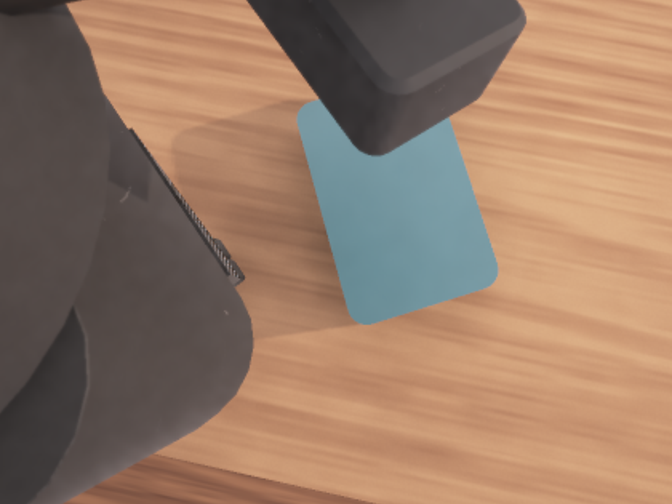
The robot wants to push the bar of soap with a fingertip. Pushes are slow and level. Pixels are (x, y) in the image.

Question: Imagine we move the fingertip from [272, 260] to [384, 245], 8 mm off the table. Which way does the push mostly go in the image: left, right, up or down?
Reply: right

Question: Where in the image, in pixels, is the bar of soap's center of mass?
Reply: [396, 197]

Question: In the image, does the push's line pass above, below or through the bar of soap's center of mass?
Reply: Below it

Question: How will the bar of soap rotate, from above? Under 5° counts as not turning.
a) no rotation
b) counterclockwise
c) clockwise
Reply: b
